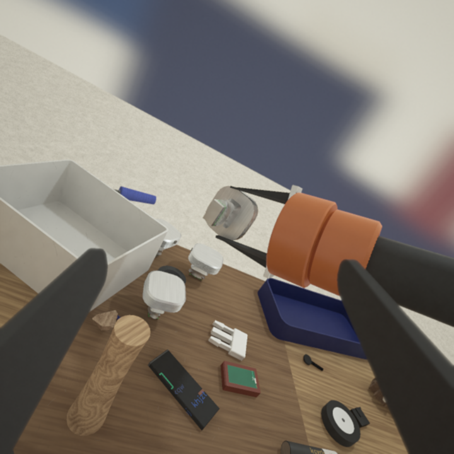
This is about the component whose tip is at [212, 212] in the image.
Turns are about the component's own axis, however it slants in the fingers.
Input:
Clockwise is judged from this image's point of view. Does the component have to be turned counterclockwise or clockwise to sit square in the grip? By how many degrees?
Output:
counterclockwise, 20 degrees
